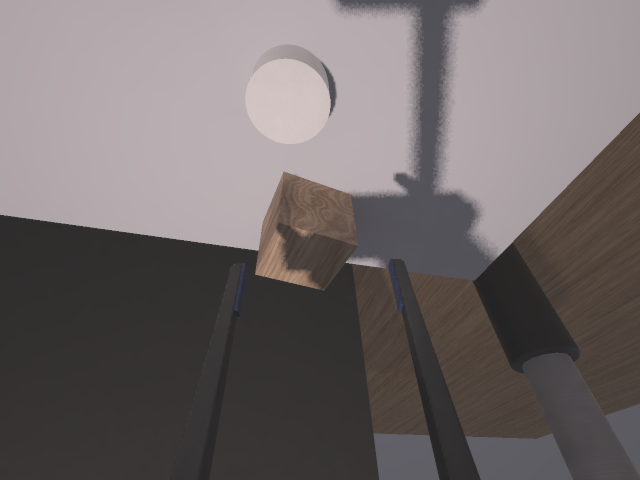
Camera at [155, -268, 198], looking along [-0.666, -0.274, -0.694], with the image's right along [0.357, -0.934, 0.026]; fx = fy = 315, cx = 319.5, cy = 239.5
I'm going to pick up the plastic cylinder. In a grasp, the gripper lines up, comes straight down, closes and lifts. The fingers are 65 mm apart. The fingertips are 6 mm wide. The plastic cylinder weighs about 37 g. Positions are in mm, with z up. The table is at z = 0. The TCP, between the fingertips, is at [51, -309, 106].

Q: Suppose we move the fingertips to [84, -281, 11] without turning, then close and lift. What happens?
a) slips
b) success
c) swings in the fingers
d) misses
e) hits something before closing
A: b
